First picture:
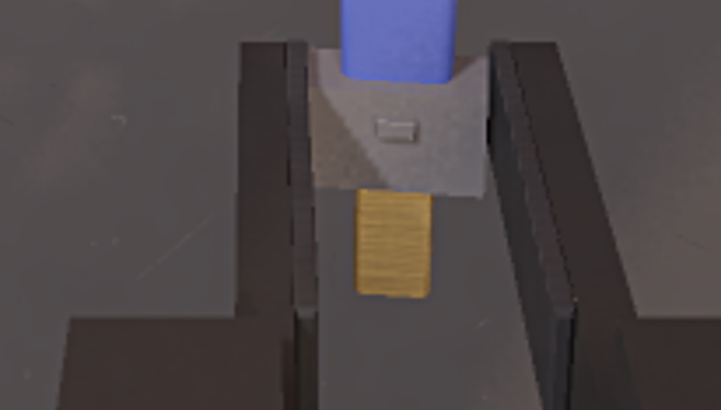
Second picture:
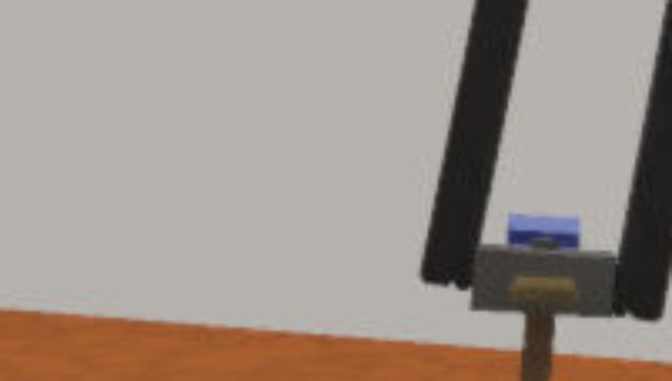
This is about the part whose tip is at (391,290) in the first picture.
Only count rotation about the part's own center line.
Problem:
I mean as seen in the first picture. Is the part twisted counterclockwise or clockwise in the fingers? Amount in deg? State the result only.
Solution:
clockwise, 6 deg
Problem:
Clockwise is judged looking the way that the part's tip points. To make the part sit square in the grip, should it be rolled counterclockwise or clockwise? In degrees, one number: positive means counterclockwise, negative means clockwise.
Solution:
+6
